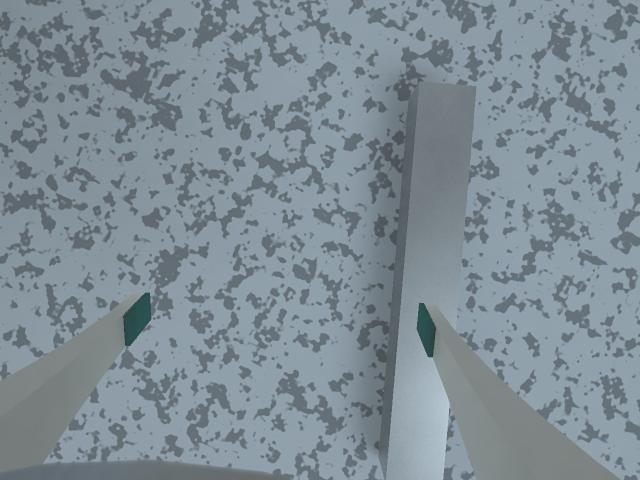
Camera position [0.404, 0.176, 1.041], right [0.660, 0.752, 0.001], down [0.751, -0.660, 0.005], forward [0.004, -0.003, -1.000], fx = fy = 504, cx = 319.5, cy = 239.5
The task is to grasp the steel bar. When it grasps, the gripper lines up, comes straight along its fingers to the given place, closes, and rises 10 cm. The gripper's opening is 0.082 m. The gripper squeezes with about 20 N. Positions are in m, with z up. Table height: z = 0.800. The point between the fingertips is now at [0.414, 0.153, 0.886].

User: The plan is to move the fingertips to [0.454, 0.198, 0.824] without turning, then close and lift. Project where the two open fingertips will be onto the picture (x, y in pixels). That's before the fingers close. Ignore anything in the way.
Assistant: [340, 286] and [531, 294]

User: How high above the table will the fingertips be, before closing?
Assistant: 0.024 m

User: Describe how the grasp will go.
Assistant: It's held firmly, and lifts cleanly.
